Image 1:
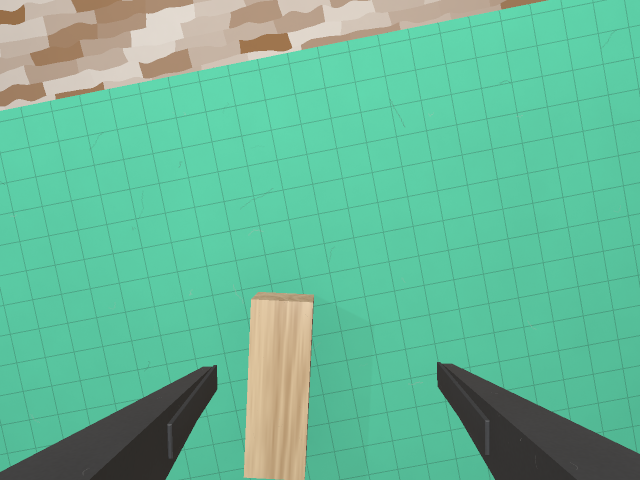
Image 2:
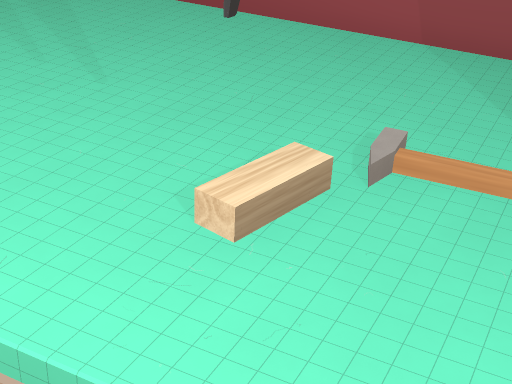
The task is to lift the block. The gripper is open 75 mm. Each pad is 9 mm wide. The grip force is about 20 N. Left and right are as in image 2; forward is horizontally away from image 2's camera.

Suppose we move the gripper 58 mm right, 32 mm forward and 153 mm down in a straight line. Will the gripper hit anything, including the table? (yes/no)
no
